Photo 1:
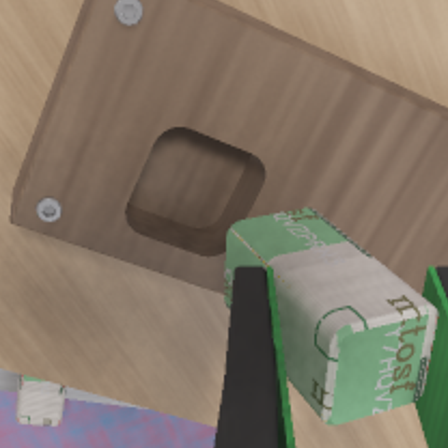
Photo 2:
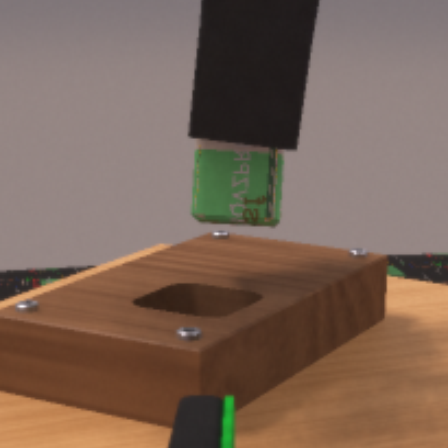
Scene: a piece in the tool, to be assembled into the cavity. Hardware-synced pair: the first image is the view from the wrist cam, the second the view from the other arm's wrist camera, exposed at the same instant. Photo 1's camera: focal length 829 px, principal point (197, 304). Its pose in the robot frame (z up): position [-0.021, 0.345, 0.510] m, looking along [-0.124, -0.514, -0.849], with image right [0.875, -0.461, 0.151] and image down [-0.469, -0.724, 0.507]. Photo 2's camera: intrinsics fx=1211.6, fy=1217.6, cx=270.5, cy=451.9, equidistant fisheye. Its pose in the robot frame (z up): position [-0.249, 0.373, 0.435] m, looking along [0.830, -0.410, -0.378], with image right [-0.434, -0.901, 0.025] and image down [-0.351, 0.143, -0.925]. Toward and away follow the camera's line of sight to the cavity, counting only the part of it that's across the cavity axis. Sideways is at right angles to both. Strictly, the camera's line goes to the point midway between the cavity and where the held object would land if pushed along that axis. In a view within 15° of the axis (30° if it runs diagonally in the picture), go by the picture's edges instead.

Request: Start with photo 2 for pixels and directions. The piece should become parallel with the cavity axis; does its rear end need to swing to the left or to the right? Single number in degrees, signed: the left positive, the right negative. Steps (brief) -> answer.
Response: Tip at (236, 223)
10 mm back along its center line: (239, 174)
If it were straight, that would be at (237, 175)
The difference has a component of 2.2 px to the right
At about 4.87 px/mm, that's 2.2 / 4.87 = 0.5 mm
Its rear end leans asin(0.5 / 10) = 3° that way, so its tip points to the left
So: 3

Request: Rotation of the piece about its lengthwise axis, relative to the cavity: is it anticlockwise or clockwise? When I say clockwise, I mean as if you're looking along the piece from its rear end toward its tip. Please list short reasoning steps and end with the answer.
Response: Across its tip, its midline runs from (197, 220) to (274, 225)
Matched to the cavity, that would run from (202, 222) to (270, 224)
So it's rolled about 25° anticlockwise
So: Anticlockwise

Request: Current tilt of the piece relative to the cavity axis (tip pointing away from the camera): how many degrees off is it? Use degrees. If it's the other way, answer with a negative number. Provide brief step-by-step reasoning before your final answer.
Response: If it were straight, the piece would be seen about 79° from end-on
It's seen about 93° from end-on
Its rear end leans 93 - 79 = 14° further from the camera, so its tip points nearer to the camera
So: -14

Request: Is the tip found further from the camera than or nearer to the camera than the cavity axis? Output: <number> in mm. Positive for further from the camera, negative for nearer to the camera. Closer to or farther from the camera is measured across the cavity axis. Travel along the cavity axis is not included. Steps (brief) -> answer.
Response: Photo 2: tip at (236, 223), cavity at (198, 299)
Photo 1: tip at (269, 257), cavity at (195, 194)
Let g be the gap along the axis, d the offset away from photo 2's camera, and s the offset to the right in photo 2
s ≈ 7.5 mm
In photo 2 it looks 15.8 mm out along the axis: 0.97 g + 0.26 d = 15.8
In photo 1 it looks 8.2 mm across the axis (right is positive): 0.97 d - 0.25 s = 8.2
Solving: g = 13.5 mm, d = 10.4 mm
So: 10.4

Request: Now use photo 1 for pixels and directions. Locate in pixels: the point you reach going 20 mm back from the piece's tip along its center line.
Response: (328, 315)

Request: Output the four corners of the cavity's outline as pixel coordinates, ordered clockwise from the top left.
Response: (165, 118), (275, 162), (223, 263), (116, 226)

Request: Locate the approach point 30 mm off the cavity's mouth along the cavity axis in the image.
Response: (224, 272)

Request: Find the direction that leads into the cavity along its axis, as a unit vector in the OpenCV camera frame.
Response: [-0.15, -0.51, 0.85]

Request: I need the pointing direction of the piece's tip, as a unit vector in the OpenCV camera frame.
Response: [-0.39, -0.50, 0.78]

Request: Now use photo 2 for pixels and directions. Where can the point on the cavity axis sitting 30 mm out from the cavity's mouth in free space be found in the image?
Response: (199, 151)

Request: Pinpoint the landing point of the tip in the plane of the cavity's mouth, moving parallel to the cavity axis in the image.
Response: (235, 286)

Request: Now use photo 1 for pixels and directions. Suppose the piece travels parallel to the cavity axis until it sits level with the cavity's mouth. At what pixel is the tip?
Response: (253, 224)

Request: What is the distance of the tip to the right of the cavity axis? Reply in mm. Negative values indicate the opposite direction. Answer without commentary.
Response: 7.6
